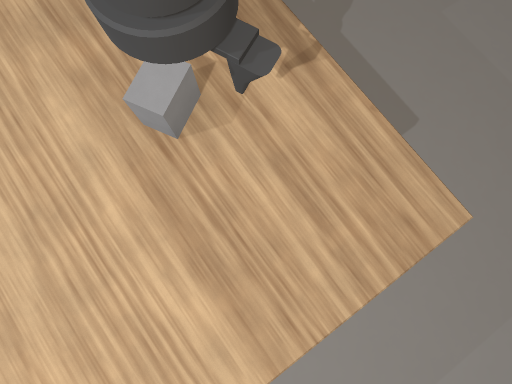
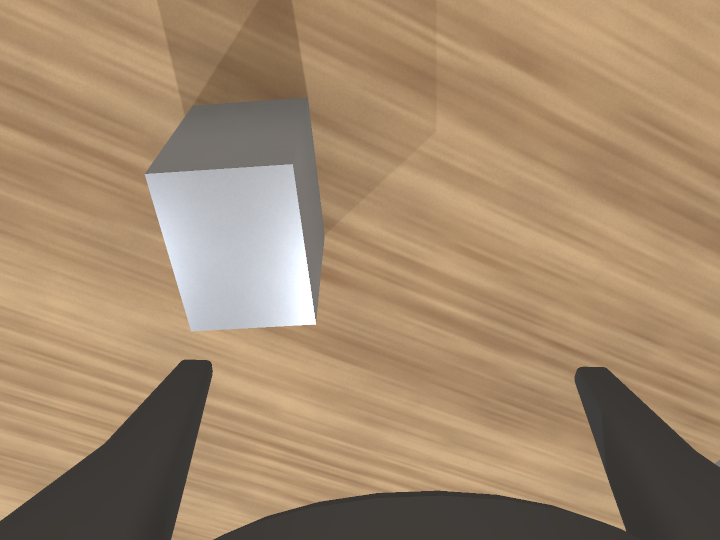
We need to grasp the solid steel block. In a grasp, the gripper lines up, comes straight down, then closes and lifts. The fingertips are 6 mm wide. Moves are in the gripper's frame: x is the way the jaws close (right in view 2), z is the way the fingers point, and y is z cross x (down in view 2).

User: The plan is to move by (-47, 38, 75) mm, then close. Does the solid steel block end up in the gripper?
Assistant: No

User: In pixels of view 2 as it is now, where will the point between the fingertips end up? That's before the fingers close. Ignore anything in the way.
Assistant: (252, 303)

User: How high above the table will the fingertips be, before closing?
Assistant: 41 mm

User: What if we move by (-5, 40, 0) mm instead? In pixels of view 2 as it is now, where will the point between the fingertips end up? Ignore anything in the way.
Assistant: (366, 480)

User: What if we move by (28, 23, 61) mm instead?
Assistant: (464, 295)

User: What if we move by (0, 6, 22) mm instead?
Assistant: (389, 330)

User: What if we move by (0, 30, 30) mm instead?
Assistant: (384, 375)

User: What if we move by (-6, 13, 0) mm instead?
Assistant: (365, 409)

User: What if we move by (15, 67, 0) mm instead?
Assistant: (432, 537)

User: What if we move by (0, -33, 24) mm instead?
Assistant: (397, 193)

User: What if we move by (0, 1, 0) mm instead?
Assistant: (394, 372)
